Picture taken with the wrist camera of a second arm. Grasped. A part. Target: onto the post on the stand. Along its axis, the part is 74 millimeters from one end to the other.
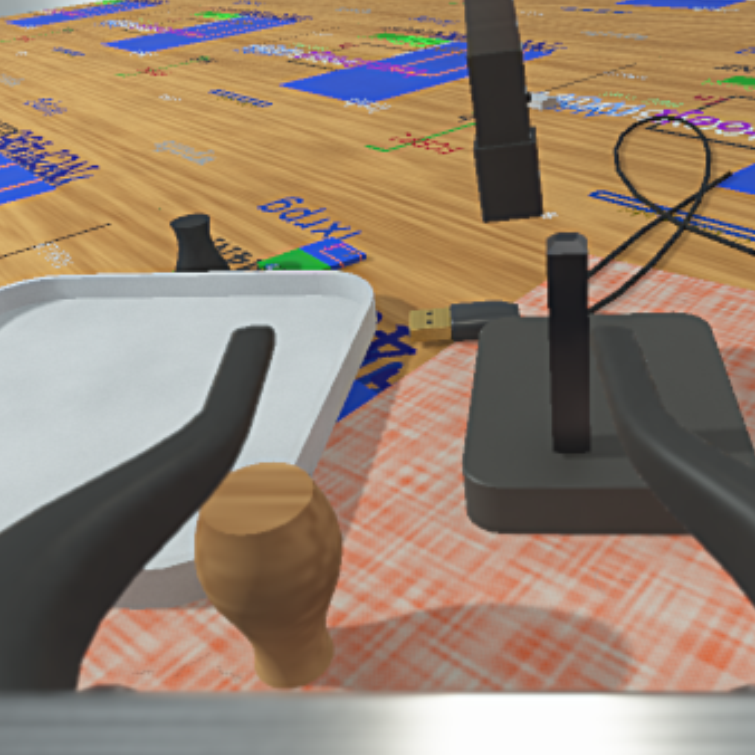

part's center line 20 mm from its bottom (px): [501, 108]
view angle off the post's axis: 67 deg
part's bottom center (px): [513, 209]
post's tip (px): [566, 236]

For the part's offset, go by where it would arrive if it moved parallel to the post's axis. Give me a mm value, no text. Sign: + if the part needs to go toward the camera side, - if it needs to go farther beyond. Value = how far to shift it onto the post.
10

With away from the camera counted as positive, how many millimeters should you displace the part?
-10 mm
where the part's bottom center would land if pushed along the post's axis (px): [513, 218]
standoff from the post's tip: 2 mm

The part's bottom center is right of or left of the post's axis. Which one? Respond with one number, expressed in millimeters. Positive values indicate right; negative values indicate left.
-10
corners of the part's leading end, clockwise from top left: [484, 202], [542, 196], [543, 217], [482, 224]
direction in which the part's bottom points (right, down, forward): [0.15, 0.88, 0.45]

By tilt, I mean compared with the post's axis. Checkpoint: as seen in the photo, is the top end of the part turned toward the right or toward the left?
left

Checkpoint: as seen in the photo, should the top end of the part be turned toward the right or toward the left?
right
